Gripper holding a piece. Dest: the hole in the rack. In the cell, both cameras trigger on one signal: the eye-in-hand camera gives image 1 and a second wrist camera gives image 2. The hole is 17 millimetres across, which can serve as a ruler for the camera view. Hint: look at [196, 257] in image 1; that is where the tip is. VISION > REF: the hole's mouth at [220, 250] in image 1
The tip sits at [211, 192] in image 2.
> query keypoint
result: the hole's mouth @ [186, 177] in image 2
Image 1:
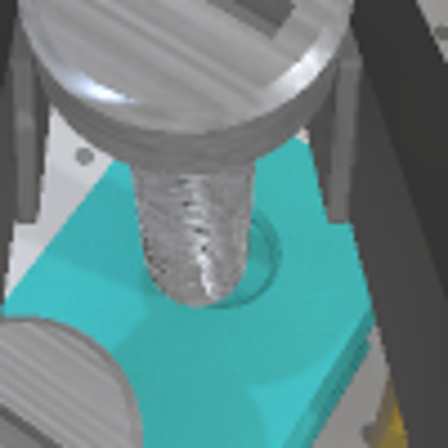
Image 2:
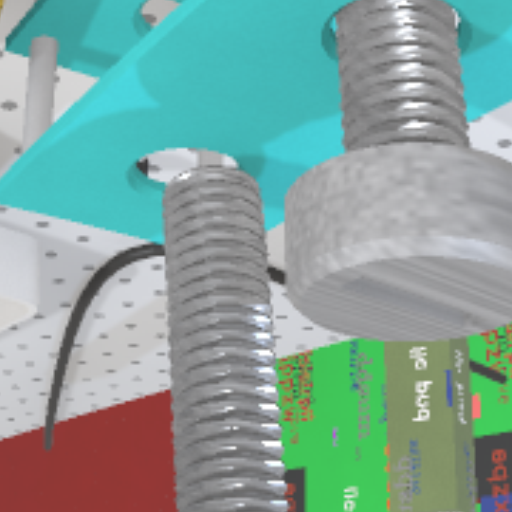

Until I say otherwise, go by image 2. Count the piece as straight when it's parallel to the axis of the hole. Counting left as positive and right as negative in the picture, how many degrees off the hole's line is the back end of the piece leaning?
-3°
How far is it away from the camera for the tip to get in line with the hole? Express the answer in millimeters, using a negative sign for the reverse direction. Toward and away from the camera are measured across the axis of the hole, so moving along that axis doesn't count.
3.3
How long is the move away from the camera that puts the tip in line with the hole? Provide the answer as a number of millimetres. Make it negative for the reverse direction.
3.3
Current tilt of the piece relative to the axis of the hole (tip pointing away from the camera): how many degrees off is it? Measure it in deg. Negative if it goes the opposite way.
9
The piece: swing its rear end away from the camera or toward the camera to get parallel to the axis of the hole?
Away
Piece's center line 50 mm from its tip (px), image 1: [191, 146]
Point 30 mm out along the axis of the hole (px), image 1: [231, 160]
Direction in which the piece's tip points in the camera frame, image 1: [0.05, 0.44, 0.89]
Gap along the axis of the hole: 4.6 mm
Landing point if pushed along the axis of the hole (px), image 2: [211, 168]
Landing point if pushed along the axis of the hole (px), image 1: [195, 269]
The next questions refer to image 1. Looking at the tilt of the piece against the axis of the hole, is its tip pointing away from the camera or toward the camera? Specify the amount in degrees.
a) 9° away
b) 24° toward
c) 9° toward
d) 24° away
a
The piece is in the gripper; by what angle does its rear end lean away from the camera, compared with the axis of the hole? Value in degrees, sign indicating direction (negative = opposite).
-9
